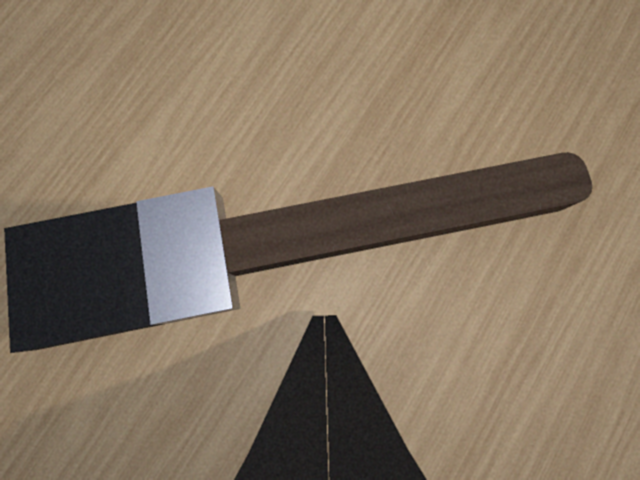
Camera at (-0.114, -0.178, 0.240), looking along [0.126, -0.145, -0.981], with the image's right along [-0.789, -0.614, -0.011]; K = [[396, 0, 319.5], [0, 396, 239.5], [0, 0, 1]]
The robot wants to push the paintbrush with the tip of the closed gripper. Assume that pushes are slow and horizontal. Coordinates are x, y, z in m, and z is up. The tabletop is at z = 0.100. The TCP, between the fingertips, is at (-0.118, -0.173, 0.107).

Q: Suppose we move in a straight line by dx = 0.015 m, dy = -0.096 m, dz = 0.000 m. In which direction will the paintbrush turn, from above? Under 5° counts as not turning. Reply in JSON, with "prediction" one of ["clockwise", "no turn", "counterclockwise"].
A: {"prediction": "counterclockwise"}

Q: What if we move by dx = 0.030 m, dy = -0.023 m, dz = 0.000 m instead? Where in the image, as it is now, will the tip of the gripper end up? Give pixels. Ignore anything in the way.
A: (297, 224)

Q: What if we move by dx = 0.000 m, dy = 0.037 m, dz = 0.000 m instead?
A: (252, 431)

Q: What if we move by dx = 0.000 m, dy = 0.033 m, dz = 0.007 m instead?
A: (256, 426)

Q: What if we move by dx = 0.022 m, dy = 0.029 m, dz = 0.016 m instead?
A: (199, 371)
